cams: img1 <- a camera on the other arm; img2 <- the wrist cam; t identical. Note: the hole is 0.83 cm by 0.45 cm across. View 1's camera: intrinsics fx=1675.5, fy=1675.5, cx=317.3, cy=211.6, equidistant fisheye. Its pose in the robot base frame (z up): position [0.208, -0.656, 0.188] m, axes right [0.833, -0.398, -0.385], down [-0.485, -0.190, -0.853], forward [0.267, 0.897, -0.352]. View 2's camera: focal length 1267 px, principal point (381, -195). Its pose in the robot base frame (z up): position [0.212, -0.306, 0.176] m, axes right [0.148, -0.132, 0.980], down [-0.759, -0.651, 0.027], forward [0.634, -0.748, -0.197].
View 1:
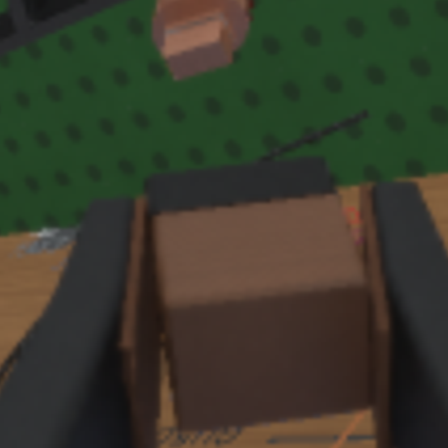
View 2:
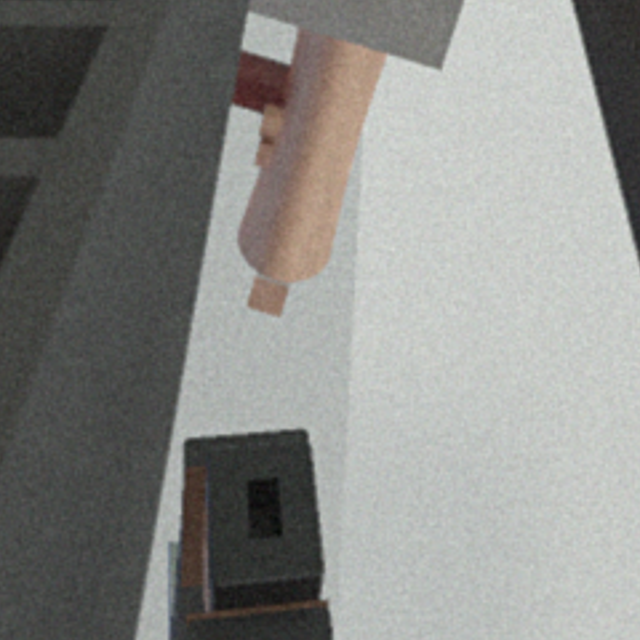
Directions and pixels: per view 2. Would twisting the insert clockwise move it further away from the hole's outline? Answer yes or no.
Yes

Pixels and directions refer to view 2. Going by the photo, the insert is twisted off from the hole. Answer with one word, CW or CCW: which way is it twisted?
CW

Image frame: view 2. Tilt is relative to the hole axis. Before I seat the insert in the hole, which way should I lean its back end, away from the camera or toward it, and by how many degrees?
Toward the camera, by 10 degrees.

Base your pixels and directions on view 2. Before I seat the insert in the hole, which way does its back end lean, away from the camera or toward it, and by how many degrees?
Away from the camera, by 10 degrees.

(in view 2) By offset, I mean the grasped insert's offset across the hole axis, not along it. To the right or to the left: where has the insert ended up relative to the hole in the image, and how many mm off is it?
To the left, 1.5 mm

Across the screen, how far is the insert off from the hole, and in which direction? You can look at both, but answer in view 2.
1.5 mm to the left

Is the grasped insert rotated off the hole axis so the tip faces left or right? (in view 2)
left
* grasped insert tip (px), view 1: (197, 60)
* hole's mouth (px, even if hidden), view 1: (239, 226)
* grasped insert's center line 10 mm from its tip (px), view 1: (200, 17)
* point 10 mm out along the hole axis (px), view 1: (228, 181)
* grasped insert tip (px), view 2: (270, 290)
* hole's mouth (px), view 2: (264, 508)
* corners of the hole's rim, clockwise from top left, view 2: (246, 480), (278, 477), (283, 537), (249, 540)
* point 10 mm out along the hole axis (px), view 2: (267, 466)
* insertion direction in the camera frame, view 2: [-0.10, 0.85, 0.52]
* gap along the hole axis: 46.1 mm
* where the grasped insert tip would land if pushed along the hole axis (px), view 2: (253, 508)
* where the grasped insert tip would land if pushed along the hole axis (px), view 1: (241, 238)
